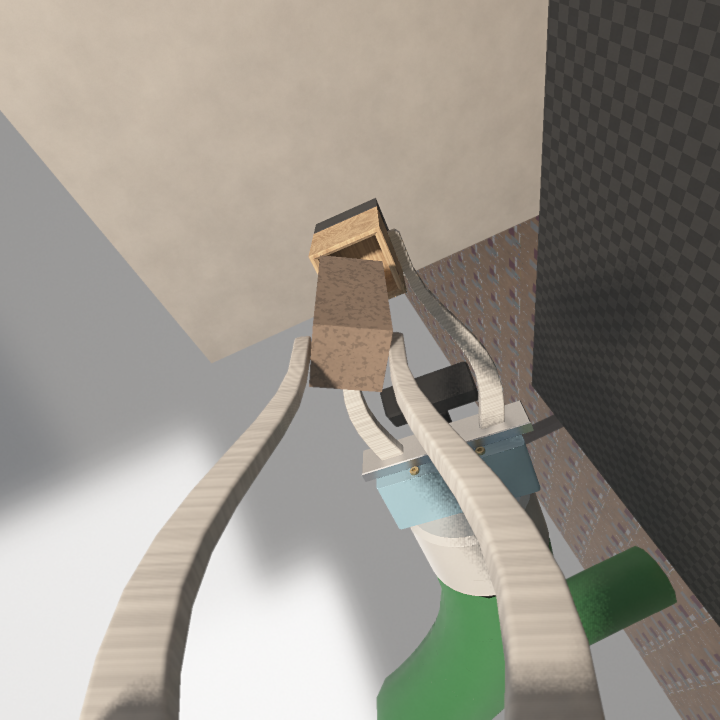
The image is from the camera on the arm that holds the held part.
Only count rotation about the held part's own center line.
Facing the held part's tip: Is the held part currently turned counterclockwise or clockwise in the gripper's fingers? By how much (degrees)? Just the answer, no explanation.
10 degrees counterclockwise
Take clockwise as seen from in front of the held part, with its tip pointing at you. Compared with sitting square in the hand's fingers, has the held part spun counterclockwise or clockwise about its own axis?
counterclockwise
